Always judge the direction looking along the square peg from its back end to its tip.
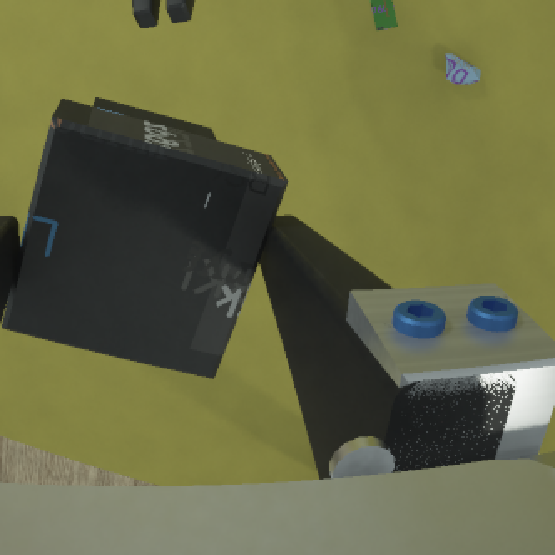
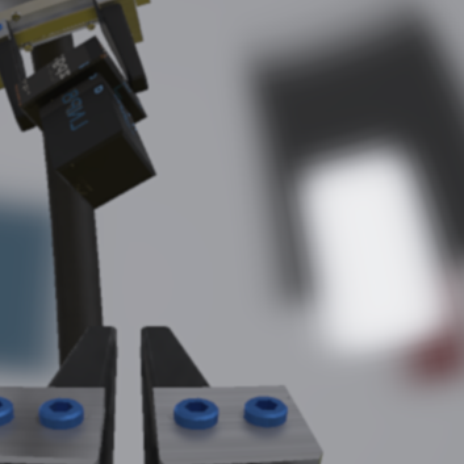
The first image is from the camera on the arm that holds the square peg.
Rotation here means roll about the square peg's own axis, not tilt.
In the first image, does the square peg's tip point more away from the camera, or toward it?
away
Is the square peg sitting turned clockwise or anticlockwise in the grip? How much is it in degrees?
clockwise, 16°
